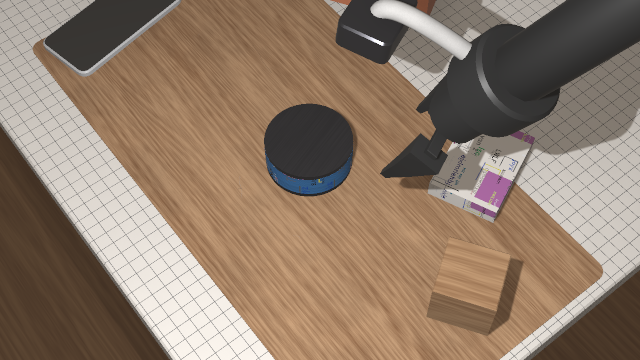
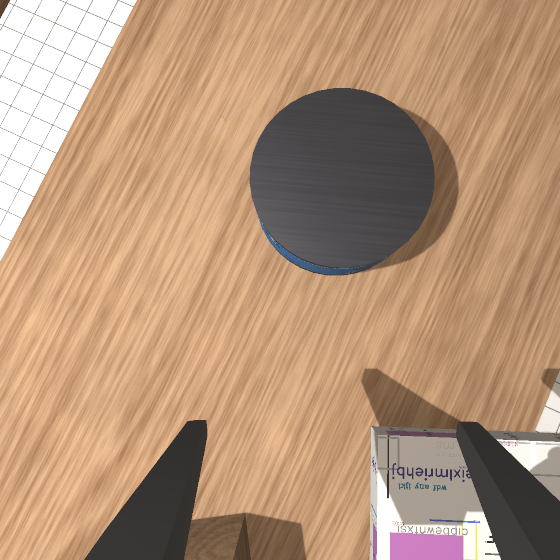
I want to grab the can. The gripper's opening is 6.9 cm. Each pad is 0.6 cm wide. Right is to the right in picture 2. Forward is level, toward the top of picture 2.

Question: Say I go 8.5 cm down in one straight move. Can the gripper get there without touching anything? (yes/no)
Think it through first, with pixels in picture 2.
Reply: Path of the gripper's tip: (331, 427) to (316, 387)
Height above the table: 11.2 cm to 2.6 cm
Nothing is in the way.
Answer: yes
